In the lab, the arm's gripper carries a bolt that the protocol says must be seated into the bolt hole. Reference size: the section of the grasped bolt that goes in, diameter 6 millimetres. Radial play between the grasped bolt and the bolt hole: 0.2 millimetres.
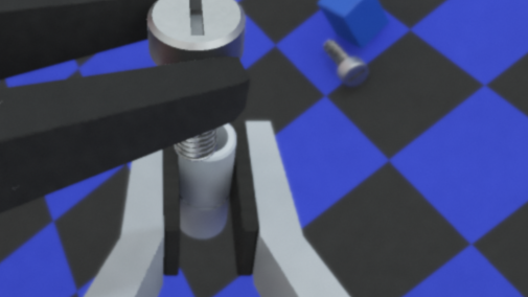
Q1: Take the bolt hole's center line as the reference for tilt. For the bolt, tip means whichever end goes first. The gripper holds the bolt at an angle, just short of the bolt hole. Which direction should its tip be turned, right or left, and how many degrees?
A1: Left, 2 degrees

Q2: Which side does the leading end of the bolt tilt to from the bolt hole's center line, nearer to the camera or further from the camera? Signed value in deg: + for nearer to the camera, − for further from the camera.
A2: 5

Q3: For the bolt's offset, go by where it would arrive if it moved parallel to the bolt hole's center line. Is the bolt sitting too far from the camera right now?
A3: No

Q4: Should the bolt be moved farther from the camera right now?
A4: Yes

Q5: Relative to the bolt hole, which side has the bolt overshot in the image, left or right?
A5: Left

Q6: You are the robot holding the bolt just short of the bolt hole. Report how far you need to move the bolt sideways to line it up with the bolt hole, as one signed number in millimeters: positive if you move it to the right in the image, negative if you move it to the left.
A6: +1.7 mm
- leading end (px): (195, 145)
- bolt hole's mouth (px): (207, 135)
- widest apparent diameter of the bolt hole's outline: 41 px
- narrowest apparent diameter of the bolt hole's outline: 33 px
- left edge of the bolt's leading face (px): (174, 144)
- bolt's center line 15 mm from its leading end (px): (195, 63)
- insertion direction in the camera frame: [0.00, 0.70, 0.71]
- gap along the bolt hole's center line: 11.5 mm
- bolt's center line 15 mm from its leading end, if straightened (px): (200, 71)
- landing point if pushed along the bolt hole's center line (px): (192, 193)
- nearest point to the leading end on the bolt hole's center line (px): (211, 87)
